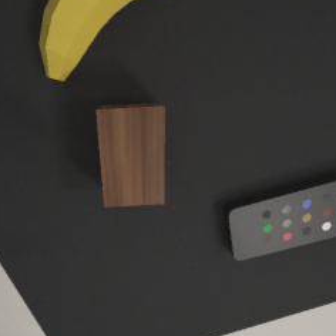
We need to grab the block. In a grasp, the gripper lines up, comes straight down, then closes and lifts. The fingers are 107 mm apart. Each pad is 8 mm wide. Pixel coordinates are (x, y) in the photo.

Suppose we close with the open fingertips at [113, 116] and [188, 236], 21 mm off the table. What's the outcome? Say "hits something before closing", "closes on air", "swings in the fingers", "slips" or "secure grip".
hits something before closing
